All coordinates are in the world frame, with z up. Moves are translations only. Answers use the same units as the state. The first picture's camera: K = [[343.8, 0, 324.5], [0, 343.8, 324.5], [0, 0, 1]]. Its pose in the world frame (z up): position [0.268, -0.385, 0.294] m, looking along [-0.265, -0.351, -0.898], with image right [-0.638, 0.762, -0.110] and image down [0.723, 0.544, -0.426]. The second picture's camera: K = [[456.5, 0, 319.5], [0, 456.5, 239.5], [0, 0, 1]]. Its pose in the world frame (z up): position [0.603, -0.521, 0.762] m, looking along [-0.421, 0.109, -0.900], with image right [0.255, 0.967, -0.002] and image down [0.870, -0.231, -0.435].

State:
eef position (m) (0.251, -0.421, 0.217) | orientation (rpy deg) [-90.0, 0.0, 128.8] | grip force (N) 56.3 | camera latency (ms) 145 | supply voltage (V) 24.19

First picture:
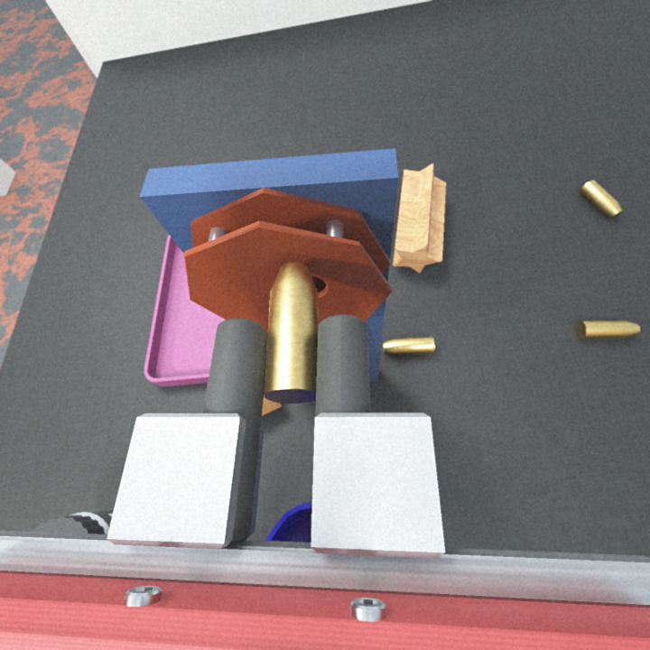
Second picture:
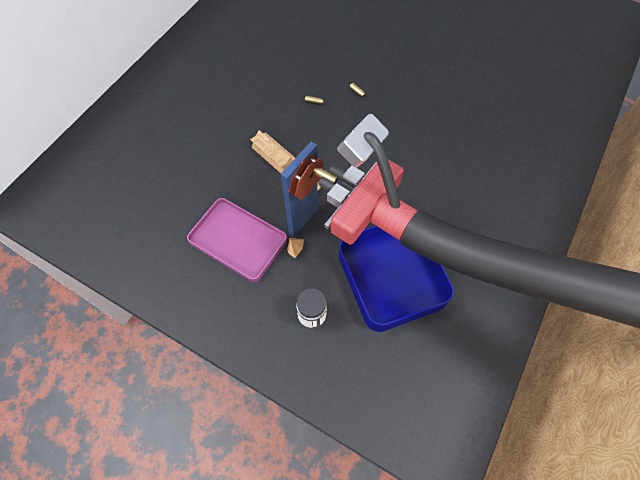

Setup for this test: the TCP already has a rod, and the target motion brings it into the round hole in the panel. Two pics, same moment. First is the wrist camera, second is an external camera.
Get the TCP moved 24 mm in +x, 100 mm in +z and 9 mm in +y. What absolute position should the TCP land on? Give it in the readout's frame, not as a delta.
(0.275, -0.412, 0.317)
